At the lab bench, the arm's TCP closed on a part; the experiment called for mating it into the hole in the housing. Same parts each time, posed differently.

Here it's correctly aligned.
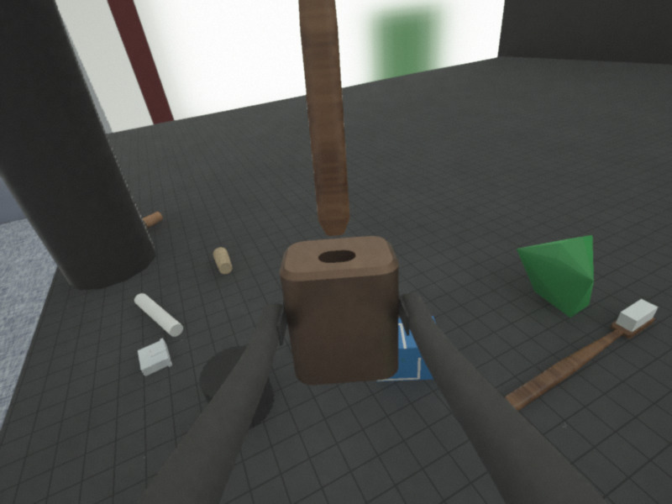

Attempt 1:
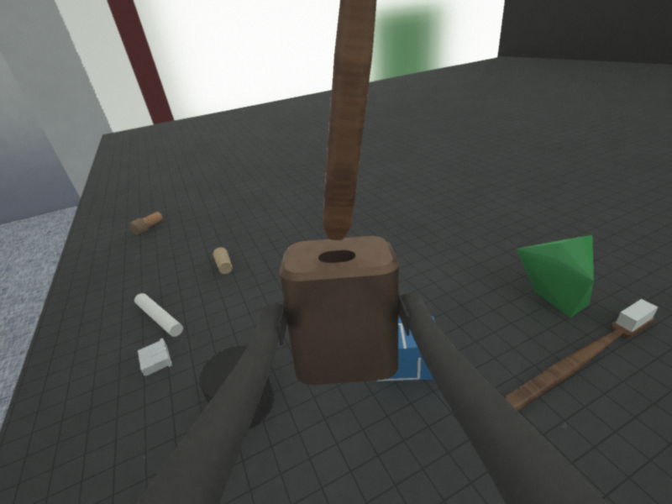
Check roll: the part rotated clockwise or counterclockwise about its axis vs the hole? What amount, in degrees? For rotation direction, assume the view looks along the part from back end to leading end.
counterclockwise, 1°
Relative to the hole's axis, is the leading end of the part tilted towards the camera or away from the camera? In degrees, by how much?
away, 12°
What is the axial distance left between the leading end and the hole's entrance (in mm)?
2.8 mm

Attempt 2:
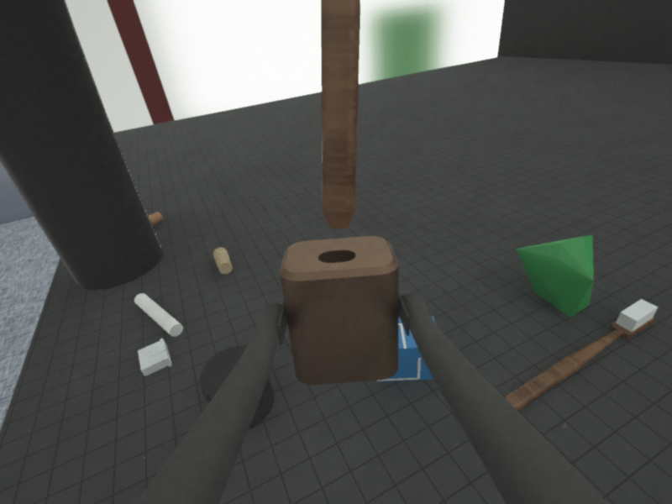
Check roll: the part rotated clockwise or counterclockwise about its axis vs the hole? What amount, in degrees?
clockwise, 13°
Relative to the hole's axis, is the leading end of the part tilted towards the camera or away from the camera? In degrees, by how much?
0°
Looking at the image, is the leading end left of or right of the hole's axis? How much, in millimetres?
right, 1.1 mm
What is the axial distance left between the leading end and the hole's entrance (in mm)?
9.7 mm

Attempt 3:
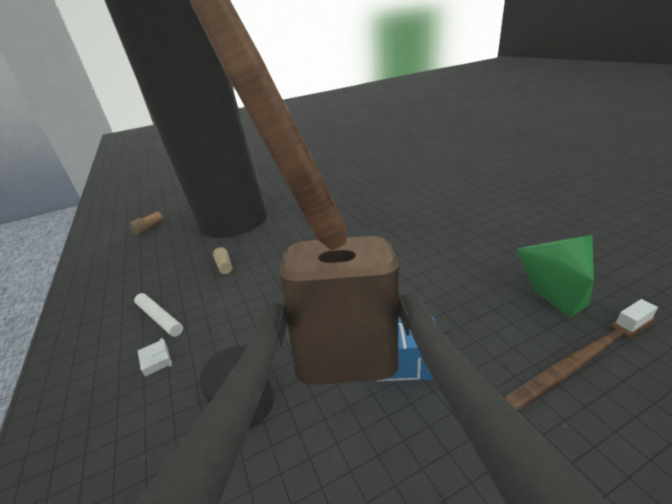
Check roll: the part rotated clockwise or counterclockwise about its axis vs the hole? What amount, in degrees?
clockwise, 2°
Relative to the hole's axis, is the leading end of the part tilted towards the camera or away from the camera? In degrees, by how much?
away, 5°
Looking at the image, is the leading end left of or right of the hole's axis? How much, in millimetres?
right, 0.5 mm
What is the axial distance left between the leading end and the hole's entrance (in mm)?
4.1 mm
